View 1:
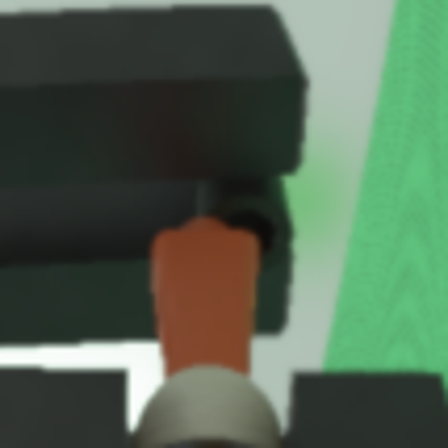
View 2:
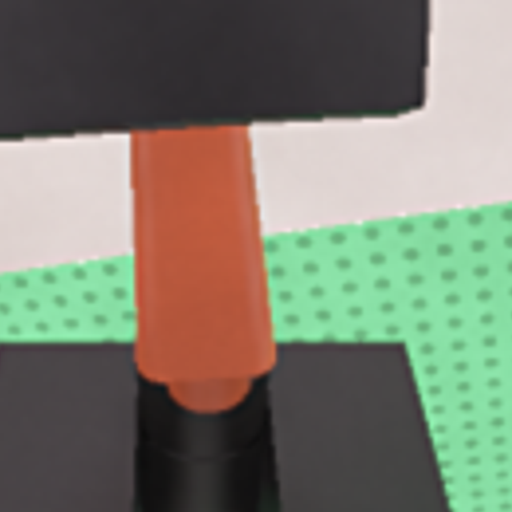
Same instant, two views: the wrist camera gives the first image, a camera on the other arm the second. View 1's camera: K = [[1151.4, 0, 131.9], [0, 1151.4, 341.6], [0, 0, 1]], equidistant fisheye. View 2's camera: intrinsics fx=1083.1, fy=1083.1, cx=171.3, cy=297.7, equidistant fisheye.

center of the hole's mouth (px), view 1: x=246, y=236
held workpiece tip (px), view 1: x=204, y=241
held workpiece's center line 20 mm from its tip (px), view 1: x=206, y=346
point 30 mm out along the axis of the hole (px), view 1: x=273, y=423
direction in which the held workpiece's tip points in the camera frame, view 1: [0.04, -0.58, 0.81]
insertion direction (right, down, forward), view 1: [-0.01, -0.64, 0.76]
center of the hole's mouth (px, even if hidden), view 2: x=203, y=347
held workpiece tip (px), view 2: x=209, y=383
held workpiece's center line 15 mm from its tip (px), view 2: x=197, y=228
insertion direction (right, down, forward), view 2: [0.00, 0.79, 0.62]
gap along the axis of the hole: 0.4 mm
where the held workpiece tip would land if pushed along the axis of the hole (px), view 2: x=209, y=386
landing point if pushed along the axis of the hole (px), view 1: x=204, y=239
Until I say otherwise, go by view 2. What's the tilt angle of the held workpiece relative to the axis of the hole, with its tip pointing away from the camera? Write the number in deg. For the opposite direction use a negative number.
3
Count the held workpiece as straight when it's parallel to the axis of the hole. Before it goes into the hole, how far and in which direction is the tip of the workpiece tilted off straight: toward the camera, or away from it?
3° away from the camera
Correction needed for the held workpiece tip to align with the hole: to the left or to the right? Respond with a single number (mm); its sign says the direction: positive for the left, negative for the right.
0.5
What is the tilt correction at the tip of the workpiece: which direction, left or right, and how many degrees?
Left, 4°
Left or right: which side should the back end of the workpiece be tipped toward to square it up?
Right
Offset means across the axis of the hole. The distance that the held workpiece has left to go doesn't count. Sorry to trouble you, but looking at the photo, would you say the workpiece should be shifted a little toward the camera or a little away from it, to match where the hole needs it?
away
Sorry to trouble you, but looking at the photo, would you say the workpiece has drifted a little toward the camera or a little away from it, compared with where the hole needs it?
toward
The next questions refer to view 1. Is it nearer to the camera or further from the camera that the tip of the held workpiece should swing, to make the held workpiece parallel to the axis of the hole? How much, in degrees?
5° nearer
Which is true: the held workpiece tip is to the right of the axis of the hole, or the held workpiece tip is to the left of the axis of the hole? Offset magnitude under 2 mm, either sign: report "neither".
left
